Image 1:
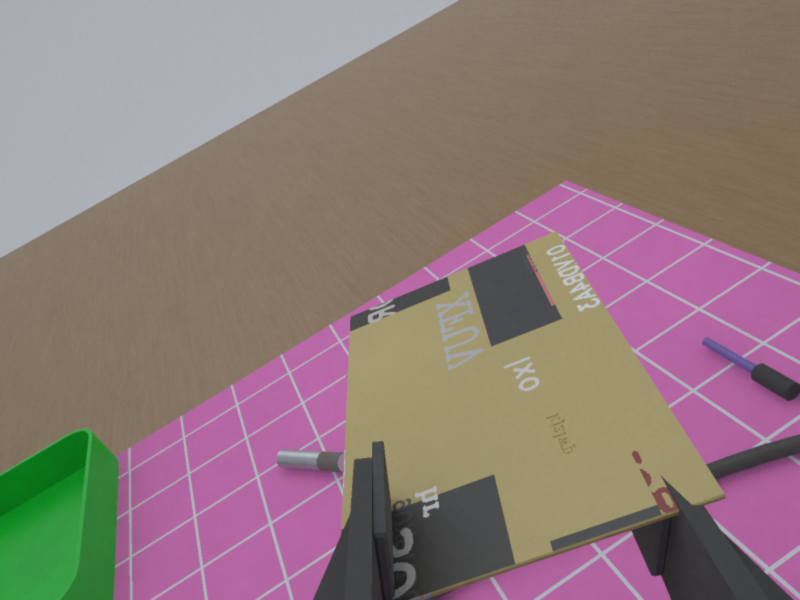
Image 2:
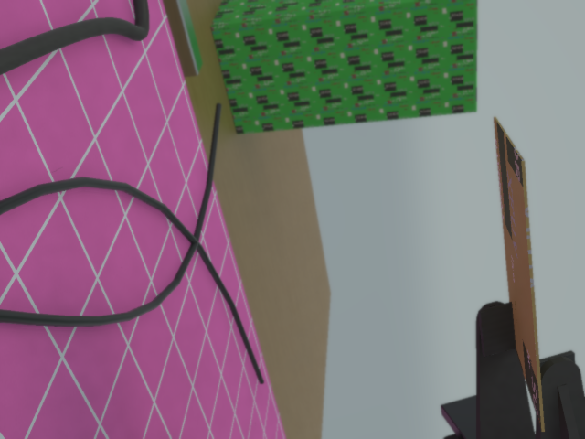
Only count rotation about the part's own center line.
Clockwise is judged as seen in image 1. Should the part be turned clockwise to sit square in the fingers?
yes

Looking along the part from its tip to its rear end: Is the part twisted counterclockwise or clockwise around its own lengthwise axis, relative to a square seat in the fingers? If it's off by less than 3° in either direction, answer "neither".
clockwise

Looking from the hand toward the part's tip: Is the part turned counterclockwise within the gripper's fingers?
yes

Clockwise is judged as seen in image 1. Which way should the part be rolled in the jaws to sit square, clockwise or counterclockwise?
clockwise
